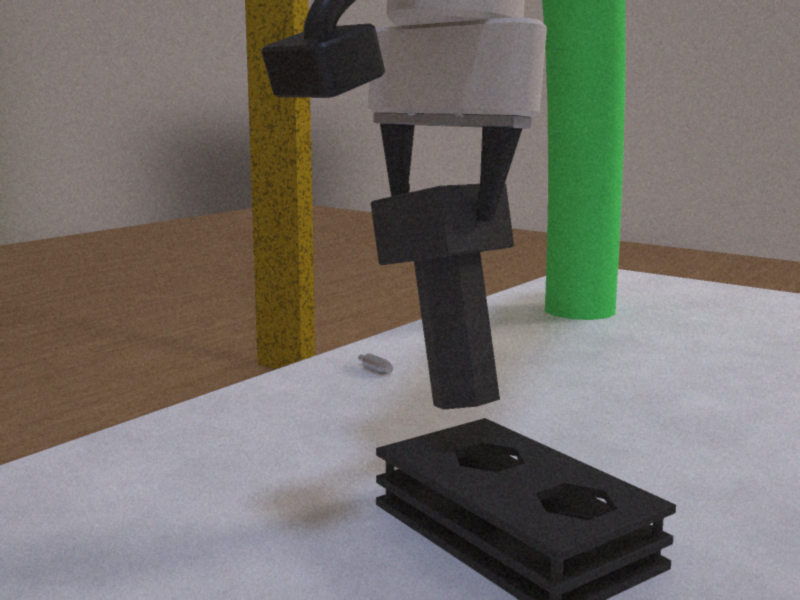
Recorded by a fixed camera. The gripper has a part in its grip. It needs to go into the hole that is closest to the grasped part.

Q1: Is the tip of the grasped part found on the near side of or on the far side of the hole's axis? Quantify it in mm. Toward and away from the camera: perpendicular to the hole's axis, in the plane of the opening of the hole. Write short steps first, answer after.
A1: Bottom at (466, 402), hole at (489, 457)
Gap along the axis ≈ 24.8 mm
Pushed straight in, it lands at (465, 445)
Its miss has a component of 11.0 px to the far side
Scale that way ≈ 0.73 px/mm
Offset = 11.0 / 0.73 = 15.1 mm
Final answer: Far side, 15.1 mm

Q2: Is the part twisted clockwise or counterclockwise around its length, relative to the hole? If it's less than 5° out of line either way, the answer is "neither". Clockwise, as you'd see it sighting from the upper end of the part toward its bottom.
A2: Counterclockwise

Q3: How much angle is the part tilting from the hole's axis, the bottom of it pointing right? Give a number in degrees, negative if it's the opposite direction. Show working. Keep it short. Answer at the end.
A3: Bottom at (466, 402)
50 mm back along its center line: (454, 312)
If it were straight, that would be at (468, 314)
The difference has a component of 14.8 px left
At about 1.86 px/mm, that's 14.8 / 1.86 = 8.0 mm
Its upper end leans asin(8.0 / 50) = 9° that way, so its bottom points right
Final answer: +9

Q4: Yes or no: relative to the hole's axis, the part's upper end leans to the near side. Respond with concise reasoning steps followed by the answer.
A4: If it were straight, the part would be seen about 70° from end-on
It's seen about 81° from end-on
Its upper end leans 81 - 70 = 11° to the far side, so its bottom points to the near side
Final answer: No
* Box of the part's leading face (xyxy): [434, 396, 498, 409]
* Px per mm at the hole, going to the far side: 0.8
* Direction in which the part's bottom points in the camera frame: [0.14, 0.99, 0.03]
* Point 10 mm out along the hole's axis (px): (489, 439)
